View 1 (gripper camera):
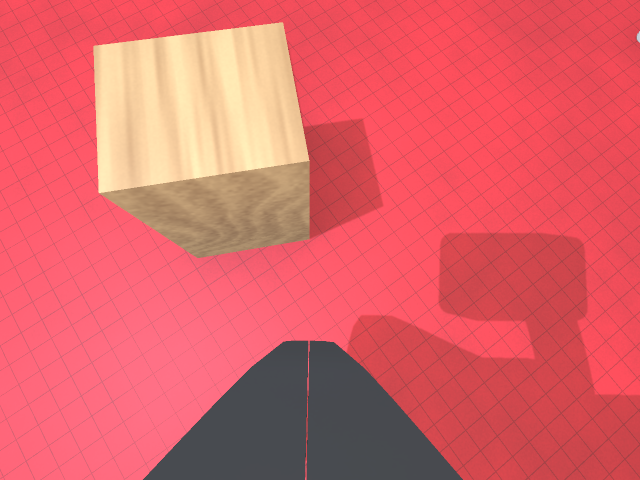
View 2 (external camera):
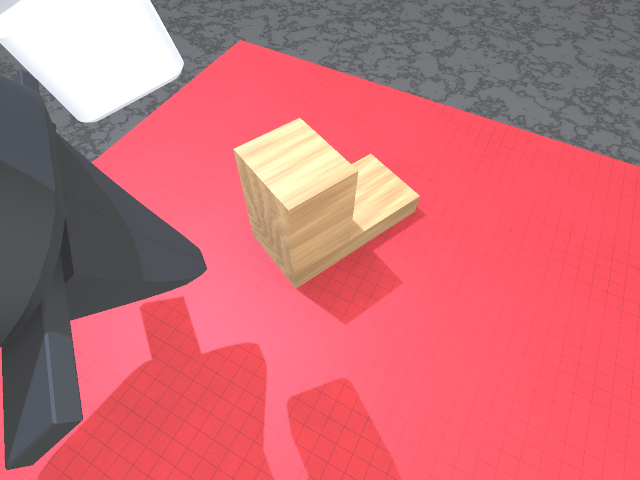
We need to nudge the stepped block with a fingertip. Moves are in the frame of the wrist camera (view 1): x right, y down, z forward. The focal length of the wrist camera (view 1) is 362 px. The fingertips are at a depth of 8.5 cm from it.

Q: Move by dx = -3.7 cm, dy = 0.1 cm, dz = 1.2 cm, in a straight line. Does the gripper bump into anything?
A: No.

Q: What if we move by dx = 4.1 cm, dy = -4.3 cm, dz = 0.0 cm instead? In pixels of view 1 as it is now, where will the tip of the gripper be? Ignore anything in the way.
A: [483, 164]

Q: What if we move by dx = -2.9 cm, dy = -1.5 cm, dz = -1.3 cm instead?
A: [161, 289]
